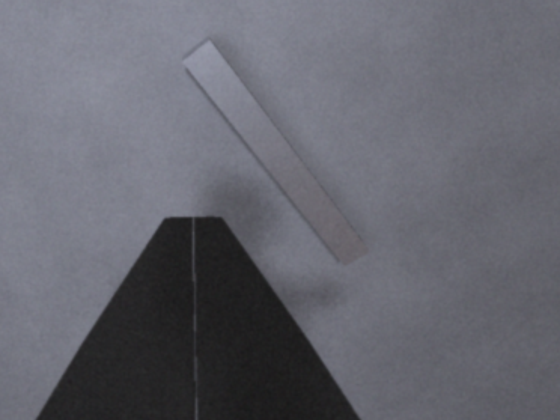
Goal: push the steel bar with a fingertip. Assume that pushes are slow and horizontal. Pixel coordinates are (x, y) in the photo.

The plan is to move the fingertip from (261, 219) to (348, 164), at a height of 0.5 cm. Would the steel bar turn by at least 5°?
Yes
